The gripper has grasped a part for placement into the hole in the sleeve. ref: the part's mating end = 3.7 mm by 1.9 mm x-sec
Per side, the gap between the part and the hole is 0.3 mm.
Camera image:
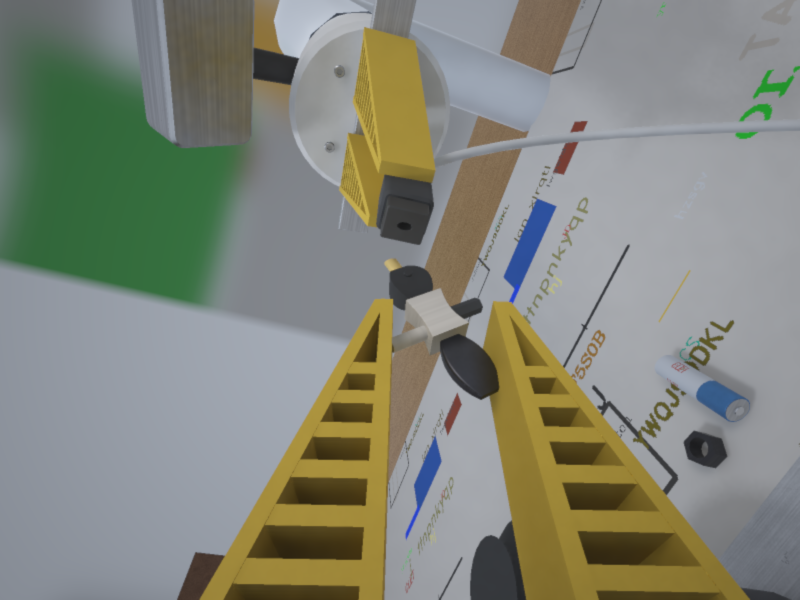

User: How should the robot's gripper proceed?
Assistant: Tilt the part's rear end 28.6° left and 6.7° closer to the camera, pivoting on its tip. Twist it 12.7° clockwise, as seen from its rear end. Shift the part 3.7 mm right and 4.3 mm closer to the camera. Then guide it straight in.
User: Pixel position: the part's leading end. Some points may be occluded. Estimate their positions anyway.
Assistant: (390,261)
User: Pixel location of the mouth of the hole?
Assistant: (404,226)
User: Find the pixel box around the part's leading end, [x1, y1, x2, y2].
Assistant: [384, 258, 396, 264]
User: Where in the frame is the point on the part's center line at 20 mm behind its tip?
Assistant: (428,311)
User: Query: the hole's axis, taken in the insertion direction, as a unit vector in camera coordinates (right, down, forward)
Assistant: [0.01, -0.64, 0.77]
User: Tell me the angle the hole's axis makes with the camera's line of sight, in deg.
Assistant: 29.6
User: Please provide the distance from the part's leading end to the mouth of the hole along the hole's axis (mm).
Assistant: 11.2
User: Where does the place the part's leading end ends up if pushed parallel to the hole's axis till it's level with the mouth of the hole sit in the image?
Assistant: (391,239)
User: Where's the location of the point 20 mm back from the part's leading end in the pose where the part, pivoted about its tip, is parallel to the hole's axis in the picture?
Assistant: (387,311)
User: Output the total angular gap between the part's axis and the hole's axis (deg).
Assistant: 29.3
